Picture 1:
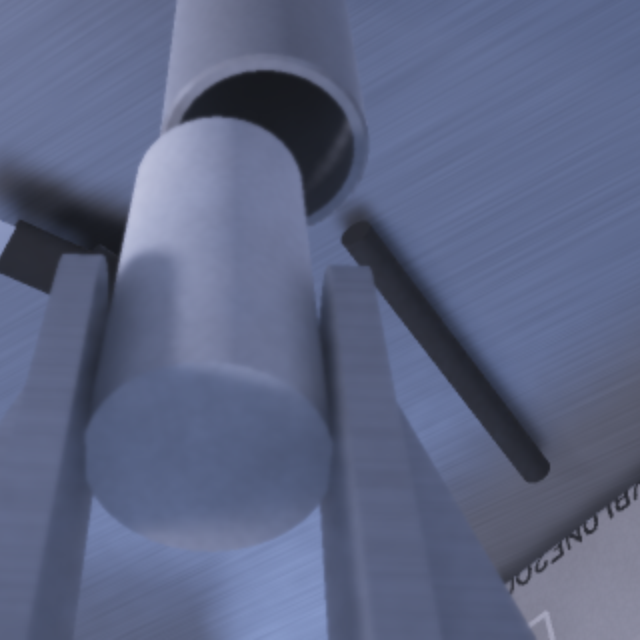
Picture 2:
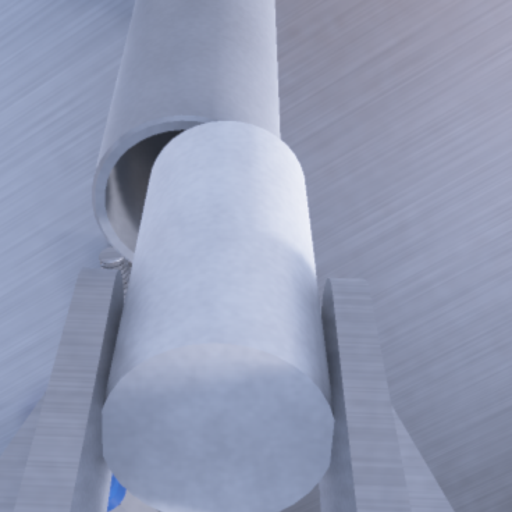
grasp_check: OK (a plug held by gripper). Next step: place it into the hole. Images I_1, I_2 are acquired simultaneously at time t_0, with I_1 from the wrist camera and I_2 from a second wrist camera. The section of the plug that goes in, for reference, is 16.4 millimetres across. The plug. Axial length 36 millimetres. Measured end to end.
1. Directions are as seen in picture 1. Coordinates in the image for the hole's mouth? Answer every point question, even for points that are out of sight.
(264, 151)
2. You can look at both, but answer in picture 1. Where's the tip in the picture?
(218, 190)
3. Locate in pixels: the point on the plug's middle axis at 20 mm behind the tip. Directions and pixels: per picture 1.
(213, 320)
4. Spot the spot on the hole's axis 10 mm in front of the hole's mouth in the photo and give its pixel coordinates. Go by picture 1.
(265, 207)
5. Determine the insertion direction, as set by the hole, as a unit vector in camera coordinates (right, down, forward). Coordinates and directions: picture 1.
[0.03, -0.50, 0.87]
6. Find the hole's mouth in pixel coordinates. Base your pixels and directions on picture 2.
(186, 202)
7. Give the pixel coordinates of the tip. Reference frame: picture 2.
(227, 190)
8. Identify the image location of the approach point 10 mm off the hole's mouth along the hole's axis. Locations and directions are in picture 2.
(181, 256)
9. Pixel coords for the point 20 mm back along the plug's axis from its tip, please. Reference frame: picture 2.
(222, 309)
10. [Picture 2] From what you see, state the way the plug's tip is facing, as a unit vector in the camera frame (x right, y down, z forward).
[0.03, -0.50, 0.87]
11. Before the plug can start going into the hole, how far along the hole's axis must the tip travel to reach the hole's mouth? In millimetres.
2.4 mm
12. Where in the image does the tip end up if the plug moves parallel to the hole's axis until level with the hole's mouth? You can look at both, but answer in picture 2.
(227, 178)
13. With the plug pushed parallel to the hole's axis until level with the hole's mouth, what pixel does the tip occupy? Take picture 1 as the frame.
(219, 177)
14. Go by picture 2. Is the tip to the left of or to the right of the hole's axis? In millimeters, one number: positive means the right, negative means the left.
4.0
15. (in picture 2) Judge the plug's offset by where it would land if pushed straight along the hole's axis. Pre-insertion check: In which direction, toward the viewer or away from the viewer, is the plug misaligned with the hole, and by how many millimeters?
Toward the viewer, 3.2 mm
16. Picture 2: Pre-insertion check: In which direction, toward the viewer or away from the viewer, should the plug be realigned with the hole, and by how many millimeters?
Away from the viewer, 3.2 mm
